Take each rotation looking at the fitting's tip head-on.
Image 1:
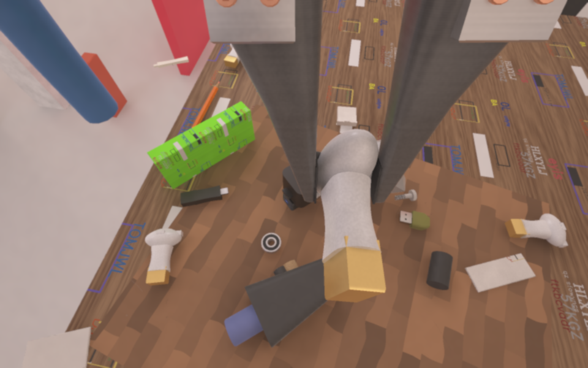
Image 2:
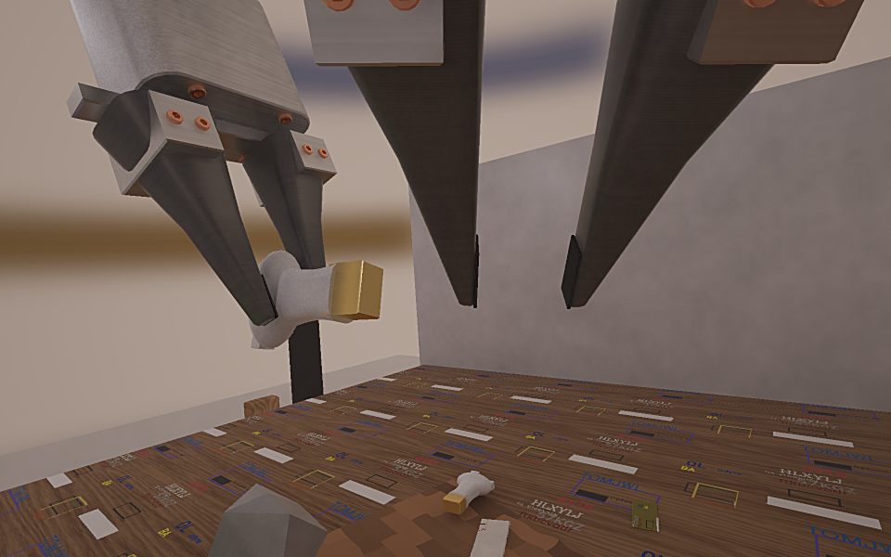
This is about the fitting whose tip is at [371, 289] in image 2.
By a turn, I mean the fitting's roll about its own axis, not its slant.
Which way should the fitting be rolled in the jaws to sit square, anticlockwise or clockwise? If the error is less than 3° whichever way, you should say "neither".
Anticlockwise
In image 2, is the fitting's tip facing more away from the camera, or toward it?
Toward
